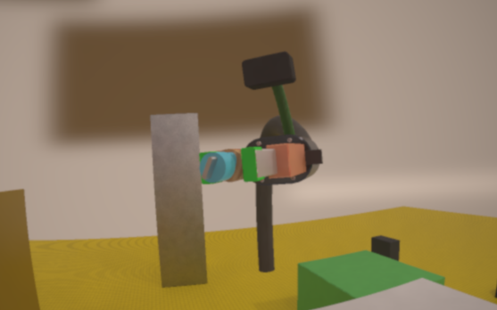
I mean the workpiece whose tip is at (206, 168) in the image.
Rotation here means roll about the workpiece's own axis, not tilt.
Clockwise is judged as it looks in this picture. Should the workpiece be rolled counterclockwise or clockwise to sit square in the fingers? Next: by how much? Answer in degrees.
Counterclockwise, 27.8°
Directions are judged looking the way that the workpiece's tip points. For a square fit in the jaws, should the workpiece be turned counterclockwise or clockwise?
Clockwise
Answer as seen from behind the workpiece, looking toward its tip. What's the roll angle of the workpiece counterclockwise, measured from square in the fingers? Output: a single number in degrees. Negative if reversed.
27.8
